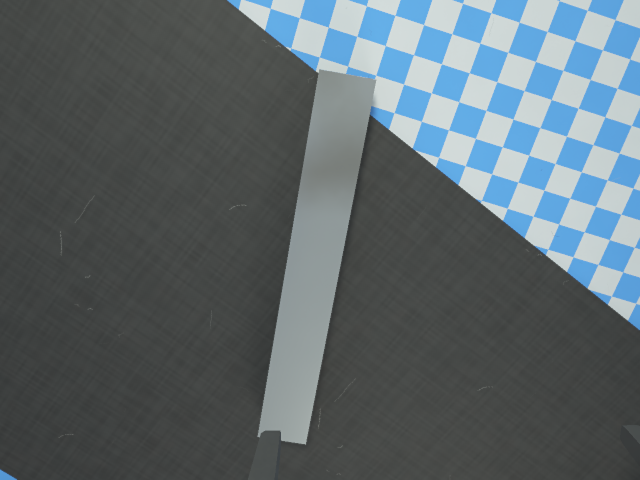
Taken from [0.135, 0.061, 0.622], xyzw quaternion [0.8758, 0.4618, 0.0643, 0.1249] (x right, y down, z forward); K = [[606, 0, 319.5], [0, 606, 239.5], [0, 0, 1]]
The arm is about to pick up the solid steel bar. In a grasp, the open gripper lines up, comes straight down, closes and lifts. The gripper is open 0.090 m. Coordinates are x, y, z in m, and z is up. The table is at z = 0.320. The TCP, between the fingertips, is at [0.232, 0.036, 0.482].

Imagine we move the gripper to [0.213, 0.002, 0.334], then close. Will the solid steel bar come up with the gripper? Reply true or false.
true

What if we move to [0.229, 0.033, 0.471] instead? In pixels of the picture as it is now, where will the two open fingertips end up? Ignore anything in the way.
[266, 414] and [586, 410]

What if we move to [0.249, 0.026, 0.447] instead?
[292, 425] and [565, 421]

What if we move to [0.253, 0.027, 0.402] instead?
[303, 368] and [527, 365]

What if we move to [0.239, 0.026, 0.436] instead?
[276, 387] and [540, 383]

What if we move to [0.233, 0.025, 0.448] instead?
[260, 394] and [540, 390]

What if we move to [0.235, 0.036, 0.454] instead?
[291, 390] and [582, 386]
